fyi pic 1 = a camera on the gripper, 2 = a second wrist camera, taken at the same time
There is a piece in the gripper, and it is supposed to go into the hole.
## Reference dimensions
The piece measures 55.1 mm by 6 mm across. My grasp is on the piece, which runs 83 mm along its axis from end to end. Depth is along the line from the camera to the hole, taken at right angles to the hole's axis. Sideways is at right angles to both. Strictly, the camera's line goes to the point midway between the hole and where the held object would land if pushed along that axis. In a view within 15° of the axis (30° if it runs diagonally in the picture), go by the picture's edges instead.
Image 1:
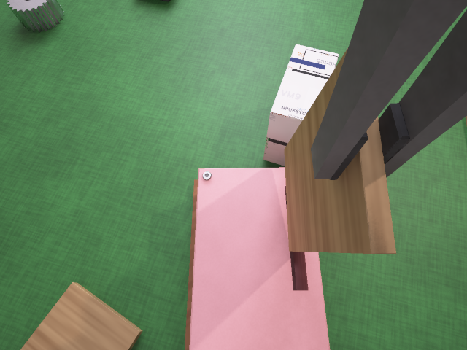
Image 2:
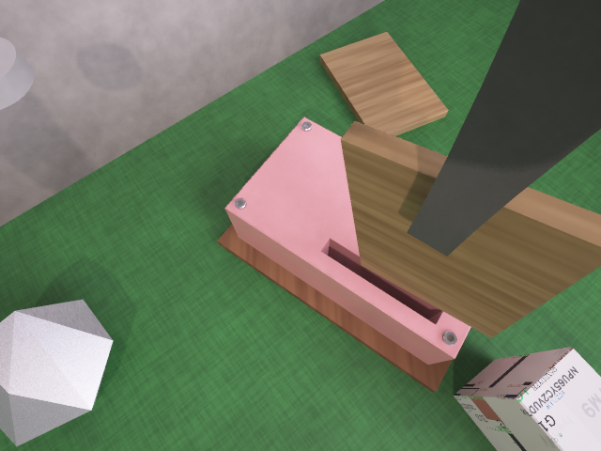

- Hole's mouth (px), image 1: (295, 234)
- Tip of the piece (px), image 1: (291, 198)
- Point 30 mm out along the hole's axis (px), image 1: (307, 219)
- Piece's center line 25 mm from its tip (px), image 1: (305, 188)
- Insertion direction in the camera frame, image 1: [0.02, 0.40, 0.92]
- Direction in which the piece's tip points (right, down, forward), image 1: [-0.05, 0.24, 0.97]
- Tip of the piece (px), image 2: (424, 292)
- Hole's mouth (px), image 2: (380, 279)
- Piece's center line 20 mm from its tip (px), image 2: (430, 276)
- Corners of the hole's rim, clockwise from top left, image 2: (329, 238), (444, 309), (435, 324), (320, 251)
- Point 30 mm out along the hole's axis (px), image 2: (394, 255)
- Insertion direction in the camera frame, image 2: [0.02, 0.40, 0.92]
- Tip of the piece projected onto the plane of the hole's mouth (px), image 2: (418, 298)
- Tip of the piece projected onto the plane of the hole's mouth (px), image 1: (289, 203)
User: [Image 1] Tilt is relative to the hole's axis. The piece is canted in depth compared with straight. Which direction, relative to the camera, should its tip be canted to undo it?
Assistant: Toward the camera
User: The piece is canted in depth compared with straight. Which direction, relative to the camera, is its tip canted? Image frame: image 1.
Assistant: Away from the camera
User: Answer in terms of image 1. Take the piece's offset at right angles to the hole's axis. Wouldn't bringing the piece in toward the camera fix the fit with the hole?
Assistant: Yes
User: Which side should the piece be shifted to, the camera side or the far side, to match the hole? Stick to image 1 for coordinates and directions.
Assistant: The camera side, 13.4 mm.
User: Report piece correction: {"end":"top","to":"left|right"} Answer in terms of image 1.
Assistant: {"end":"top","to":"left"}
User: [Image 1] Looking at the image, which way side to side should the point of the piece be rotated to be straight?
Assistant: Right
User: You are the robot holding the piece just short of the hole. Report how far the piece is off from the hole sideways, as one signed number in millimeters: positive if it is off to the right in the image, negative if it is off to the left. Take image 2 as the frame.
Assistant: +15.5 mm
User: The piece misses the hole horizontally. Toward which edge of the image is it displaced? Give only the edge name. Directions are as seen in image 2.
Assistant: right
